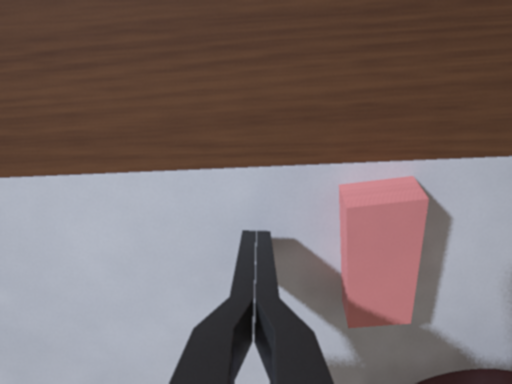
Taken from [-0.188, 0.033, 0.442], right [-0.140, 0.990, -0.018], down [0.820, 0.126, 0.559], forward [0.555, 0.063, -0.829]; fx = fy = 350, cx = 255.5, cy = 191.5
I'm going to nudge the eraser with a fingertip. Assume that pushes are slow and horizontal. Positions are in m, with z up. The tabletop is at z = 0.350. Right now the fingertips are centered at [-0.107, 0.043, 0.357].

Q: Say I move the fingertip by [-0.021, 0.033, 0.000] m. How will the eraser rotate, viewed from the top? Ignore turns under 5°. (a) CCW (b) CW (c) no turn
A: b
